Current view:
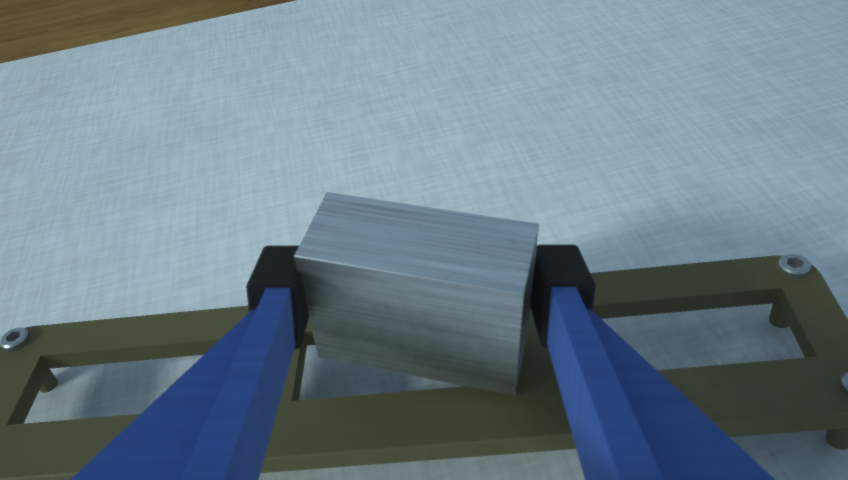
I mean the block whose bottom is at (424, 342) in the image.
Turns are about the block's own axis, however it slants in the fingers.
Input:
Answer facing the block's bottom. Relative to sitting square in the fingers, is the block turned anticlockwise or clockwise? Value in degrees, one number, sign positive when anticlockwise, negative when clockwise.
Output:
15
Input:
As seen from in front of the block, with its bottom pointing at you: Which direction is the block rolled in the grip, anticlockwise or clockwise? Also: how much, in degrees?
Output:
Anticlockwise, 15°
